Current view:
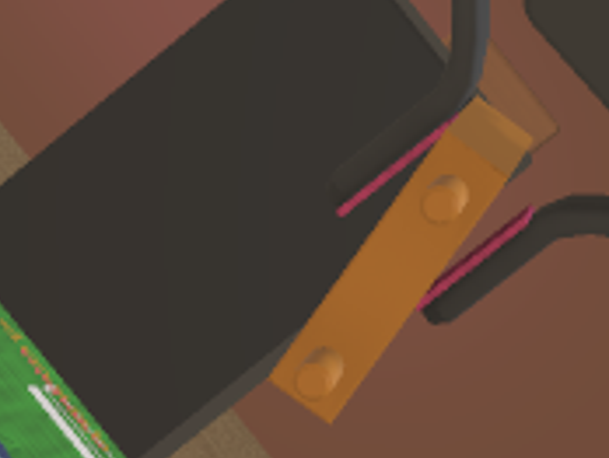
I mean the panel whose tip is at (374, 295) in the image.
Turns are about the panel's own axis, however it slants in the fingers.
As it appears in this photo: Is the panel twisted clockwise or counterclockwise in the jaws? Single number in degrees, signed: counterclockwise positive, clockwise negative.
15.1

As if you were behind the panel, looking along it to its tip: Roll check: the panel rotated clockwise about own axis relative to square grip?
yes
